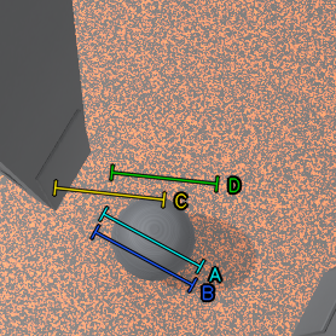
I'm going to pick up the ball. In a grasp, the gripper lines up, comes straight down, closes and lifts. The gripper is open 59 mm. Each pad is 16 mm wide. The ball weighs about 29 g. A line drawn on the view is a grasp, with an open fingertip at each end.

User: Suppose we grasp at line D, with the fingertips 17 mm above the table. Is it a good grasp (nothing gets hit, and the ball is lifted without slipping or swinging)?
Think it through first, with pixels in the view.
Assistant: Open fingertips: (111, 172) and (216, 183)
Way in: clear.
Between the pads: nothing. They close 6 mm to the side of it.
Answer: No.
